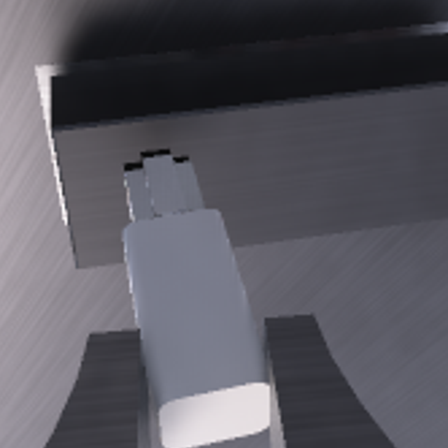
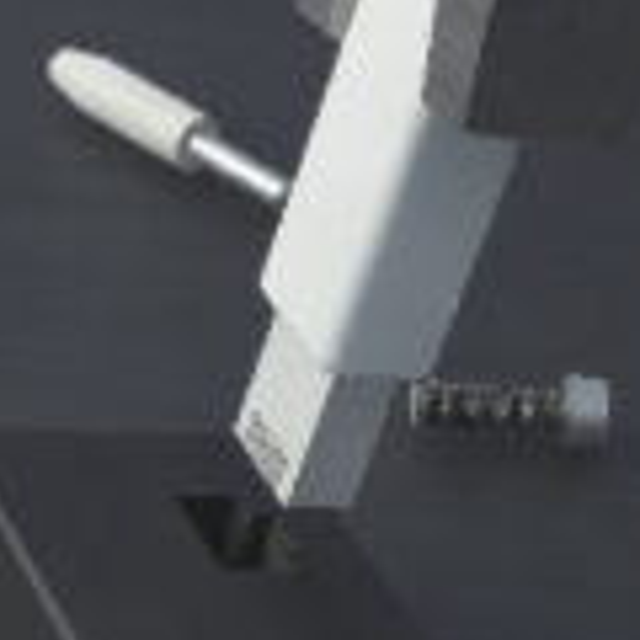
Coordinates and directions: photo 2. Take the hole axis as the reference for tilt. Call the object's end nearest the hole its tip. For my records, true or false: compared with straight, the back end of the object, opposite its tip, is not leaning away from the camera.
True

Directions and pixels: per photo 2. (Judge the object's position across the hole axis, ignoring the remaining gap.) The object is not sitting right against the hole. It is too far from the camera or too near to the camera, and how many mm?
Too far from the camera, by 2 mm.

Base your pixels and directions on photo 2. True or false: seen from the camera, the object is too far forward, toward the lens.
False

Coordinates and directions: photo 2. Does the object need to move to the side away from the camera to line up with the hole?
No

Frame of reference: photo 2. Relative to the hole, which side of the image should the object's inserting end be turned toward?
Right

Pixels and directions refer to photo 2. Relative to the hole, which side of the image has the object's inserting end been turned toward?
Left

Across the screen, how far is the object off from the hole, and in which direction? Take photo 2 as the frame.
3 mm to the right

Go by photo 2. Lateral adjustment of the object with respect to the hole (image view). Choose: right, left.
Left
